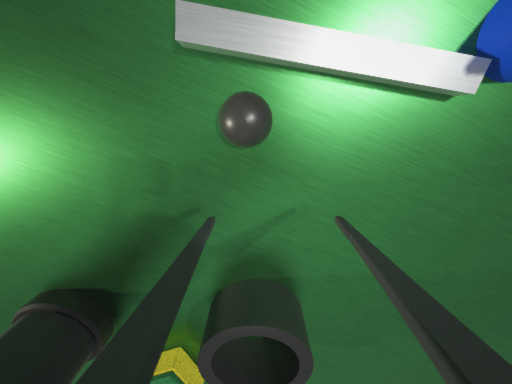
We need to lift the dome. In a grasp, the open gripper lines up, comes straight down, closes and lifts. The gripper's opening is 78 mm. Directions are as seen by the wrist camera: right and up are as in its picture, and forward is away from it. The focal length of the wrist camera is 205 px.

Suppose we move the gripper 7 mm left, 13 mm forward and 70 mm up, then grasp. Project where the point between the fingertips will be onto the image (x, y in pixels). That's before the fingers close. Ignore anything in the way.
(263, 118)

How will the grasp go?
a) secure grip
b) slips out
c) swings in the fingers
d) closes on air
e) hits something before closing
a

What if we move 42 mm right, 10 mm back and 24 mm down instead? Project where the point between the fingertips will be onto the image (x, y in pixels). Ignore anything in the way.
(345, 260)

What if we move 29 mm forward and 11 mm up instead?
(271, 200)

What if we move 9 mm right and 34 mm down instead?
(288, 271)

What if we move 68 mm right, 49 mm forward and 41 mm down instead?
(345, 256)
